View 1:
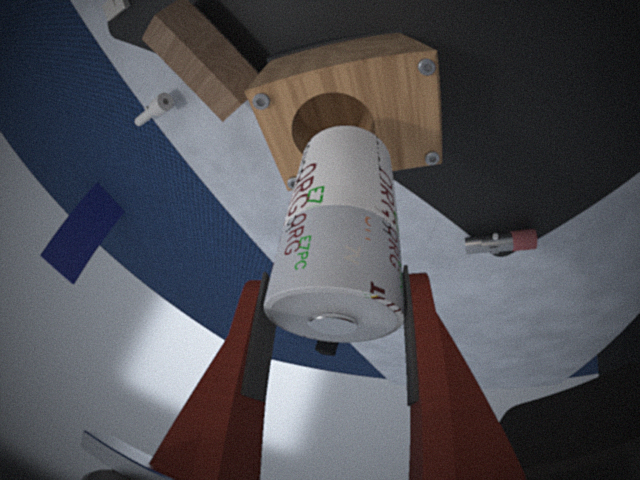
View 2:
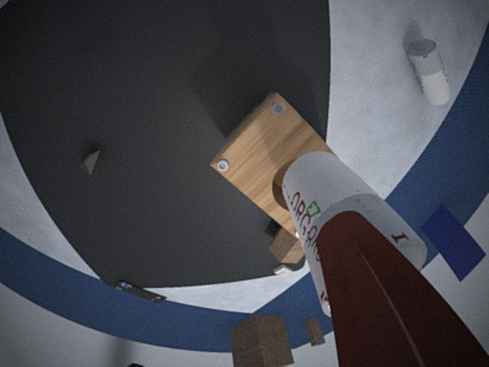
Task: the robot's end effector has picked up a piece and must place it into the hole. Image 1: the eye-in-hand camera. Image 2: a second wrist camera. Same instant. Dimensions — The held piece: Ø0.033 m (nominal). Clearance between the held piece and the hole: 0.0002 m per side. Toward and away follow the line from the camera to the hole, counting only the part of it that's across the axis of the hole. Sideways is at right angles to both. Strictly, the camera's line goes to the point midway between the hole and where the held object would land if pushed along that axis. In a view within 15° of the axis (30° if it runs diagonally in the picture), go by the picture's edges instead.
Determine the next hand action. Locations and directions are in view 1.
Tilt the piece's tail end 6 degrees to the right and 2 degrees toward the viewer, pivoting on its leading end. Shift the piece 3.9 mm to the left and 7.7 mm toward the viewer. Then push it straight in.
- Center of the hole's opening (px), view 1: [333, 131]
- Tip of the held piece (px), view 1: [346, 164]
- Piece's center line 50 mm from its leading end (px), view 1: [337, 281]
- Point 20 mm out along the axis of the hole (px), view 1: [334, 157]
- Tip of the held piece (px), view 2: [315, 183]
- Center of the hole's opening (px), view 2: [301, 186]
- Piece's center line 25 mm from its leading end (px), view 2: [335, 212]
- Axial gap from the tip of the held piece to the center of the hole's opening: 13.1 mm
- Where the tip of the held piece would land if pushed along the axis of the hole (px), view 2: [309, 173]
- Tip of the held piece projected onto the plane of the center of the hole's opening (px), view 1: [344, 147]
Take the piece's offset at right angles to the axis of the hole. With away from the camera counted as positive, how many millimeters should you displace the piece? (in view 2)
5.0 mm
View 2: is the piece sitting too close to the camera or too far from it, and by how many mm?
too close to the camera, 5.0 mm
